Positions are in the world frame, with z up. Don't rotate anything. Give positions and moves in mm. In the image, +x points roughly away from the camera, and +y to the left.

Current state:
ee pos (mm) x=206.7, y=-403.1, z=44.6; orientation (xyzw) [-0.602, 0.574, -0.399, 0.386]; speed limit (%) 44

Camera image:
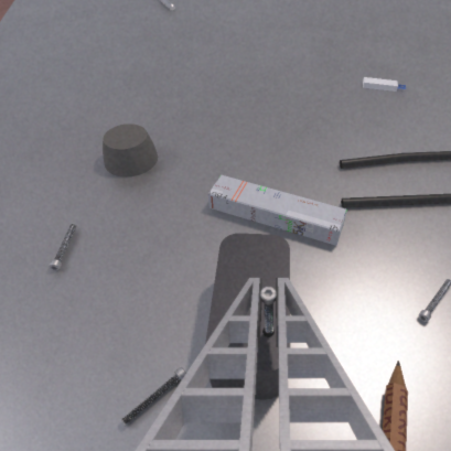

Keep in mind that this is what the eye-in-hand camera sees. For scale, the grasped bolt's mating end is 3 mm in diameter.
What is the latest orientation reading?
[-0.602, 0.574, -0.399, 0.386]

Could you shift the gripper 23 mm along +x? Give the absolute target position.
x=229.7, y=-403.1, z=44.6
